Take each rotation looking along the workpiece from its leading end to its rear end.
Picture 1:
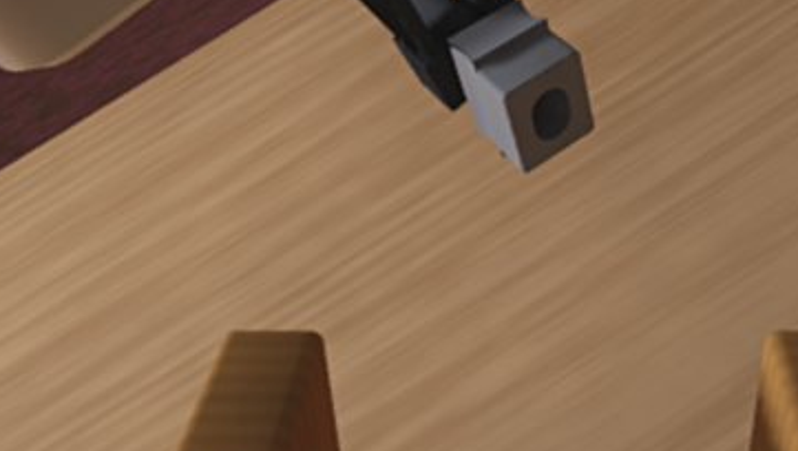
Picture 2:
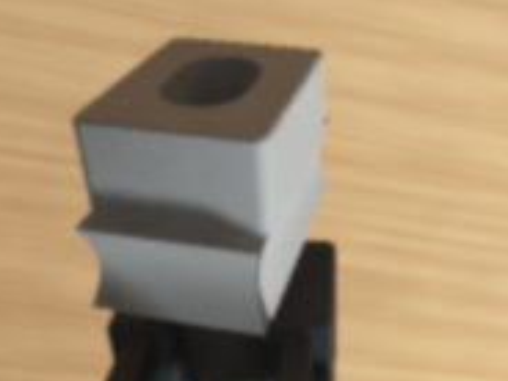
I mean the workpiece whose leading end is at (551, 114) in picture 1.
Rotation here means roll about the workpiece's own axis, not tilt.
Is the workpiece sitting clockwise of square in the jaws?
yes
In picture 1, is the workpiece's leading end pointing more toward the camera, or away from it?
toward
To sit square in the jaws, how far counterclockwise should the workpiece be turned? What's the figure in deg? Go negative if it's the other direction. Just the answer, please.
11
